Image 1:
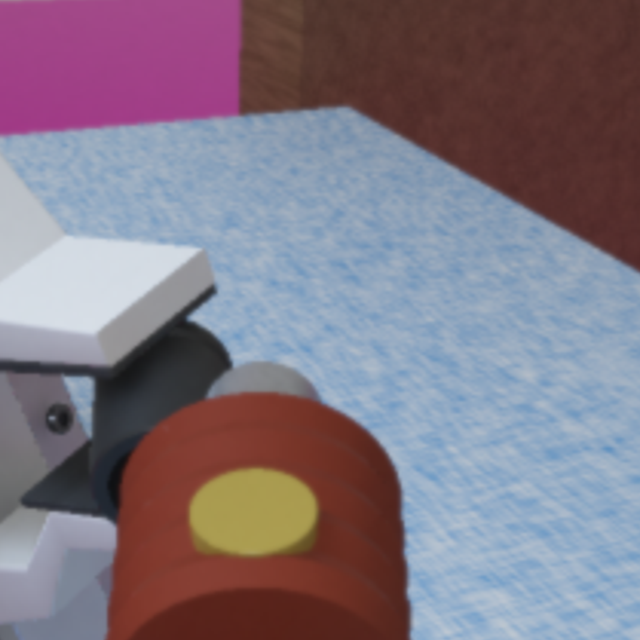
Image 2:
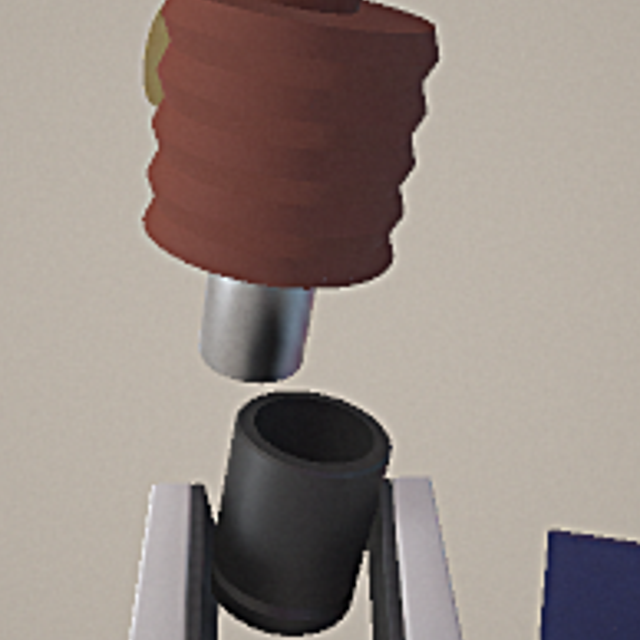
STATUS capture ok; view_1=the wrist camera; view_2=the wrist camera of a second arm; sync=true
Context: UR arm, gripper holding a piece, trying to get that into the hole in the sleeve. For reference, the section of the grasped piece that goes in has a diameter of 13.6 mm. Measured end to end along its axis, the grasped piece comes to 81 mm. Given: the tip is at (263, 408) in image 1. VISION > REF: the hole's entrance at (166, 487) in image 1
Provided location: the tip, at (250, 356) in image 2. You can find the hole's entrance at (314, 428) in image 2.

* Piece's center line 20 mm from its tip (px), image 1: (261, 524)
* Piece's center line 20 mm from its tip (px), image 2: (273, 212)
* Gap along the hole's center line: 1 mm
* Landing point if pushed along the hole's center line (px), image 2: (249, 360)
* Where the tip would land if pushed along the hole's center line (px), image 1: (263, 405)

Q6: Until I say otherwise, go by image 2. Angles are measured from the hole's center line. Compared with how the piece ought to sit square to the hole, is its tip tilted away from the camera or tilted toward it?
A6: Away from the camera

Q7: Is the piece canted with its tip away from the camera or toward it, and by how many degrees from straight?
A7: Tip away from the camera, 4°

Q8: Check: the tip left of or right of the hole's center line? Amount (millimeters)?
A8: 9 mm left

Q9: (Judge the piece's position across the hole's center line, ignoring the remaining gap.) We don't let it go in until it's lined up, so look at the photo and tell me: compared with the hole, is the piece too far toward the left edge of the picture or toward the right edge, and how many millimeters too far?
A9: Toward the left edge, 9 mm

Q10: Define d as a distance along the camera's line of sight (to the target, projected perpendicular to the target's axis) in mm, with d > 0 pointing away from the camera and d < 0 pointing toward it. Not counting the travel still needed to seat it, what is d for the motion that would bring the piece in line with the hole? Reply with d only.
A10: -14

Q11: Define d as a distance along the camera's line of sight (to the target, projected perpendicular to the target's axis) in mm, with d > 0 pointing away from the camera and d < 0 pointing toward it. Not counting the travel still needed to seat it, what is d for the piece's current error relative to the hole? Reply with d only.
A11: 14
